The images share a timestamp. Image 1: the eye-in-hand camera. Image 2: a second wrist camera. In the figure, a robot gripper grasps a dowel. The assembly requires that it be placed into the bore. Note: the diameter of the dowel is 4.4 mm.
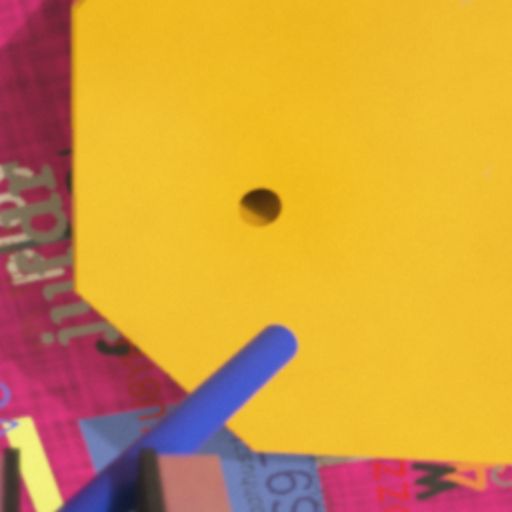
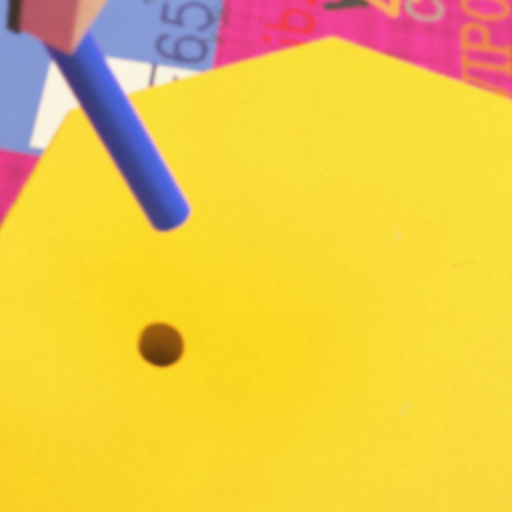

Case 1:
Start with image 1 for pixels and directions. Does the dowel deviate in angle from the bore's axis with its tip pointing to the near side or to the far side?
far side

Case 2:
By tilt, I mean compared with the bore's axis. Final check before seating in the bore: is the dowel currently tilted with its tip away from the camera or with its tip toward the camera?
It is tilted with its tip 12° away from the camera.

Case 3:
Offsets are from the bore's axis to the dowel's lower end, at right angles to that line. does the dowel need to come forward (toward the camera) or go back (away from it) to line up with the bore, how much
forward, 0.6 mm

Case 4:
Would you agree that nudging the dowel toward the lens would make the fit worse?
No

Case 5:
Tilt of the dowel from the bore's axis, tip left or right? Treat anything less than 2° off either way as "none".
right

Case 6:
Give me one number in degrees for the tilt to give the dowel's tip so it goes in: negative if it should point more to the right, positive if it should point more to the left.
+29°

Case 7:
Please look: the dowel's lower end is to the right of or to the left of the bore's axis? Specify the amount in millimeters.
0.2 mm left
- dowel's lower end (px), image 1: [278, 343]
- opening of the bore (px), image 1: [259, 207]
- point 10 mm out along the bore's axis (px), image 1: [265, 243]
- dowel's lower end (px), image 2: [170, 215]
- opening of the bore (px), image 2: [160, 344]
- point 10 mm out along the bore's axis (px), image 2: [164, 306]
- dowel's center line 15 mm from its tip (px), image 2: [106, 106]
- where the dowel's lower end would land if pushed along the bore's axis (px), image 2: [157, 348]
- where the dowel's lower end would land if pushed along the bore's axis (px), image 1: [258, 212]
